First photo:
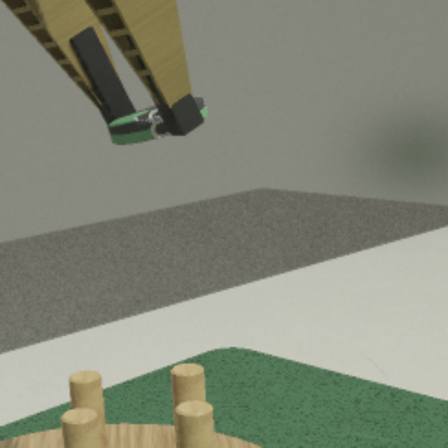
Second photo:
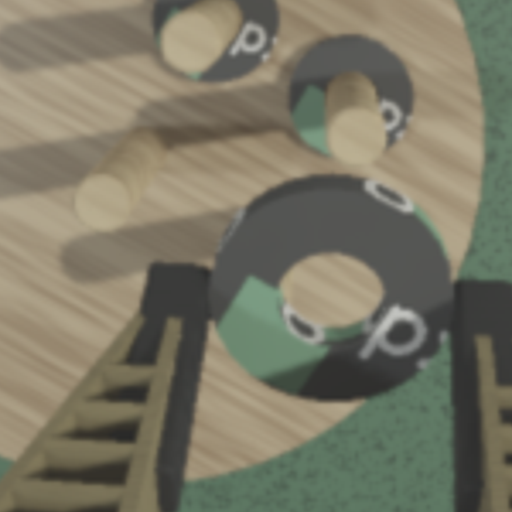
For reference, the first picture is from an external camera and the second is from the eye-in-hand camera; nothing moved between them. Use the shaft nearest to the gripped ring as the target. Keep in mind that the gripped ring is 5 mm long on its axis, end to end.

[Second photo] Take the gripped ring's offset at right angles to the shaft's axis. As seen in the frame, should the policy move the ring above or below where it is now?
Above
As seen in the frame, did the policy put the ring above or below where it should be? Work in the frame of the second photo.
Below
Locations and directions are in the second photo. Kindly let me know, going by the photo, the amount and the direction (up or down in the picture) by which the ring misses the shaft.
Down, 2.6 mm
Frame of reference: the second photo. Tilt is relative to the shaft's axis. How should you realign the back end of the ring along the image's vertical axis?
Tilt it up
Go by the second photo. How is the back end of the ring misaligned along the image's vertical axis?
Tilted down
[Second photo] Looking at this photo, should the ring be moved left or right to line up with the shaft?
It should be moved right.
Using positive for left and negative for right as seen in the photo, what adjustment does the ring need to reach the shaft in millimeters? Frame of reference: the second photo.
-4.4 mm
